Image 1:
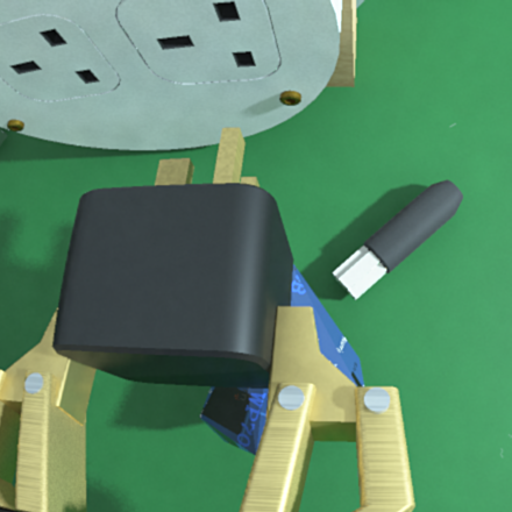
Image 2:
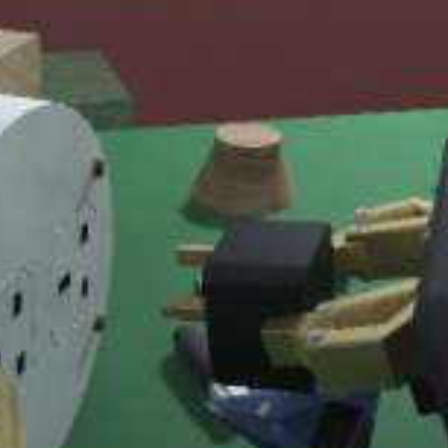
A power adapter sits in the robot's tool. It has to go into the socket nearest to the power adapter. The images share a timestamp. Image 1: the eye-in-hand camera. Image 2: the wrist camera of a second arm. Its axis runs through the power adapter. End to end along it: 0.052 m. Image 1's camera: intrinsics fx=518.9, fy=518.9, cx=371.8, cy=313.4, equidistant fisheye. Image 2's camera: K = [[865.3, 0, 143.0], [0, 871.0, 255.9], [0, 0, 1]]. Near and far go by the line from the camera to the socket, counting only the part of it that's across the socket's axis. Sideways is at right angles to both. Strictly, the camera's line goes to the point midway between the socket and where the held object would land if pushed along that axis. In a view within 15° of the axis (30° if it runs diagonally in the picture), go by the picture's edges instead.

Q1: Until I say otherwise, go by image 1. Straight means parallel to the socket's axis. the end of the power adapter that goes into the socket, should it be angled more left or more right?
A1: left
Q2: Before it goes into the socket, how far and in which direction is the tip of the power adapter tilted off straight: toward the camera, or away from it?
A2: 8° away from the camera
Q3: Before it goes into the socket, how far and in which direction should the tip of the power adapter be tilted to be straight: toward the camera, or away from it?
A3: 8° toward the camera
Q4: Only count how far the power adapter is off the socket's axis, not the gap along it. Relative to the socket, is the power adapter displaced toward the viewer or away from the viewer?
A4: Away from the viewer
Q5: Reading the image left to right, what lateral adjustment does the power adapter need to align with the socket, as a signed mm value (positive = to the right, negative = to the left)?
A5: -6 mm
